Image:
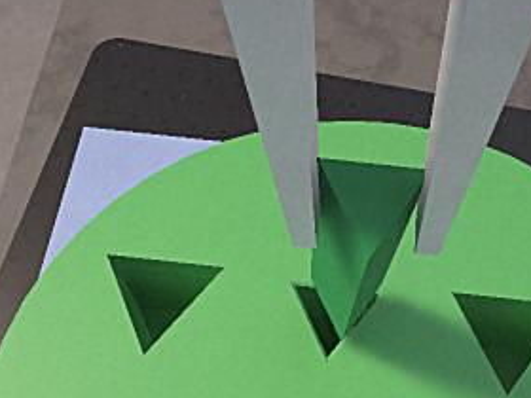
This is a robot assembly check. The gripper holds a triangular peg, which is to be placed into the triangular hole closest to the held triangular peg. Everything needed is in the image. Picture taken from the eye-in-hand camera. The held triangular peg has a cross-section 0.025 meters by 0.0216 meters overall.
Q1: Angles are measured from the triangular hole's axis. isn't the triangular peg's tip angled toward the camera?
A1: no
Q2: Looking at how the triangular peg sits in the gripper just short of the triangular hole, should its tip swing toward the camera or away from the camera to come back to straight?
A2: Its tip should swing 13° toward the camera.
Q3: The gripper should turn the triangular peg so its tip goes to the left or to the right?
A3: So the tip goes to the right.
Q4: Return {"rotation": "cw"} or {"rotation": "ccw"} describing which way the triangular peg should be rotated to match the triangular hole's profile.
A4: {"rotation": "cw"}
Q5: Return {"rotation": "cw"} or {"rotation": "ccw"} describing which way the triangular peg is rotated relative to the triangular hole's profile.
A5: {"rotation": "ccw"}
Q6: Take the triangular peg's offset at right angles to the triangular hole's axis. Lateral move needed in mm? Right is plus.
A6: -4 mm
